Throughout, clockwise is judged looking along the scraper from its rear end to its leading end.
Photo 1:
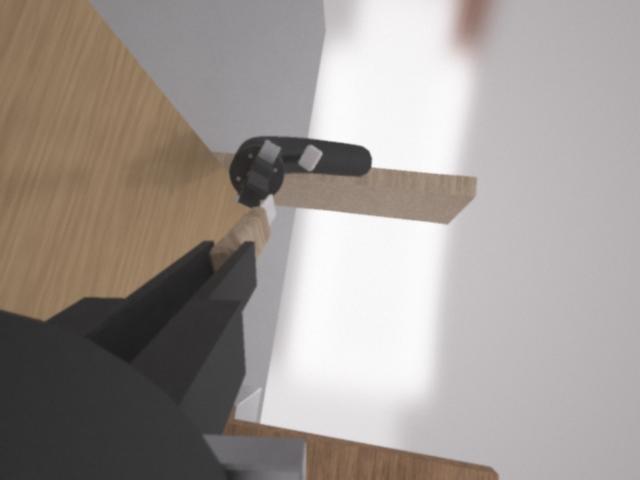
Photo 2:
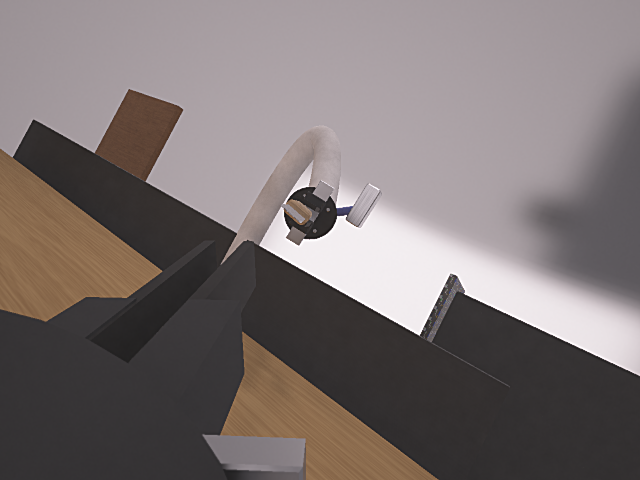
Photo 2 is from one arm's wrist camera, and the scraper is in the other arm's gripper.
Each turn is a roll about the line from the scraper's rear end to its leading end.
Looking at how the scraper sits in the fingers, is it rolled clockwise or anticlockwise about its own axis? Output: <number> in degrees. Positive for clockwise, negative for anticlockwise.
-10

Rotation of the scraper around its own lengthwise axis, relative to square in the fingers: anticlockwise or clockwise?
Anticlockwise
